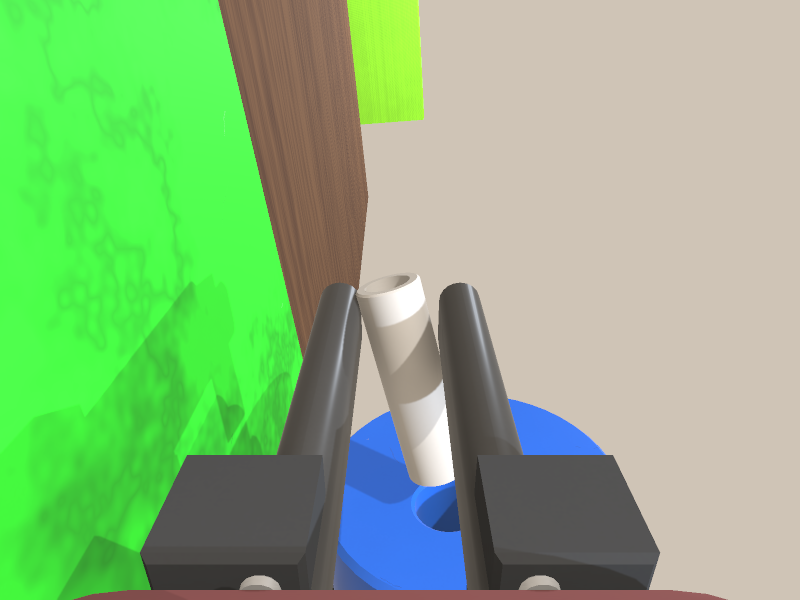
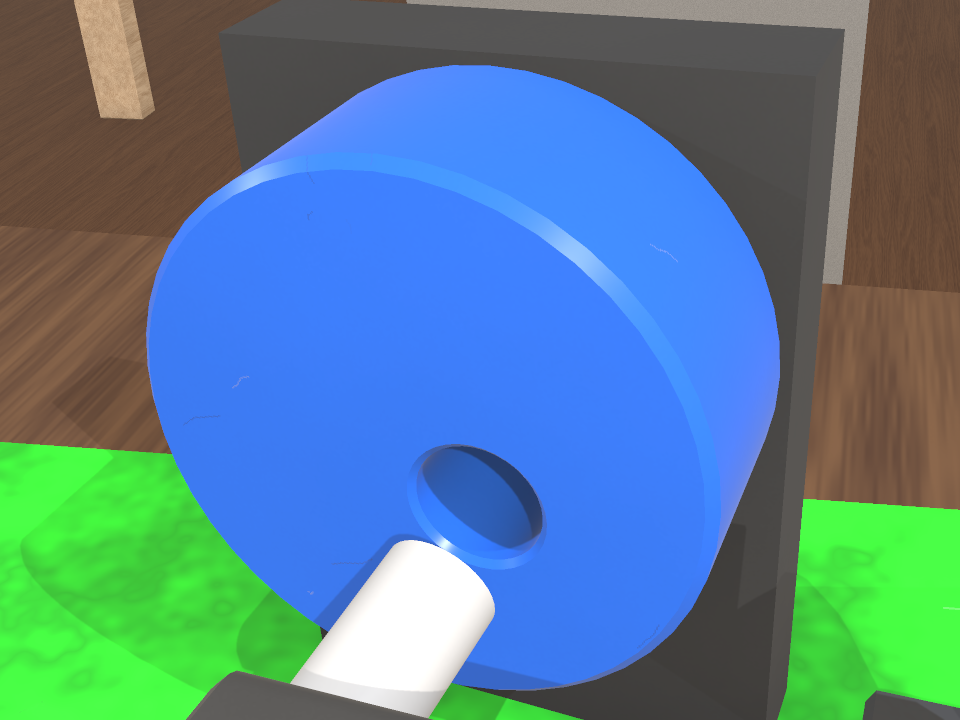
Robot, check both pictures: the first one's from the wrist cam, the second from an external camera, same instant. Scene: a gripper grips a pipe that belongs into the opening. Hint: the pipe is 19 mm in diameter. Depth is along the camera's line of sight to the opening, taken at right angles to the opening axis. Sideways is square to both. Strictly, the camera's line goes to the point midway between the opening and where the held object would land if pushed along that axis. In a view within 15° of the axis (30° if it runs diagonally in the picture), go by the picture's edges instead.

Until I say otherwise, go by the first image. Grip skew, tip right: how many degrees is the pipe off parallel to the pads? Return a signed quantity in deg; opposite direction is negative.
15
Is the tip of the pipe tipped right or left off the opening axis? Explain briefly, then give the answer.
Tip at [437, 467]
50 mm back along its center line: [398, 323]
If it were straight, that would be at [429, 327]
The difference has a component of 32.0 px left
At about 3.49 px/mm, that's 32.0 / 3.49 = 9.2 mm
Its back end leans asin(9.2 / 50) = 11° that way, so its tip points right
So: Right
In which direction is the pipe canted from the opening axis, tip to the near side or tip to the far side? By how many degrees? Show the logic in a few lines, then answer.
If it were straight, the pipe would be seen about 49° from end-on
It's seen about 56° from end-on
Its back end leans 56 - 49 = 7° to the far side, so its tip points to the near side
So: Near side, 7°
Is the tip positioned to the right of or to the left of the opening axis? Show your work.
Tip at [437, 467], opening at [448, 502]
Gap along the axis ≈ 15.8 mm
Pushed straight in, it lands at [440, 505]
Its miss has a component of 8.7 px left
Scale that way ≈ 3.04 px/mm
Offset = 8.7 / 3.04 = 2.9 mm
So: Left
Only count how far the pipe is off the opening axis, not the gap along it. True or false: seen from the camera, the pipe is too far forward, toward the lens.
True
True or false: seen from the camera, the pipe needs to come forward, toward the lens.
False
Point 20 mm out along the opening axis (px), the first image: [446, 454]
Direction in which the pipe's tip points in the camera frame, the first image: [0.25, 0.92, 0.29]
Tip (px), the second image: [441, 584]
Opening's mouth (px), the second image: [475, 508]
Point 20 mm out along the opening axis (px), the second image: [421, 586]
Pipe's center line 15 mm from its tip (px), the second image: [389, 659]
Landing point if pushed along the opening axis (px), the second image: [482, 523]
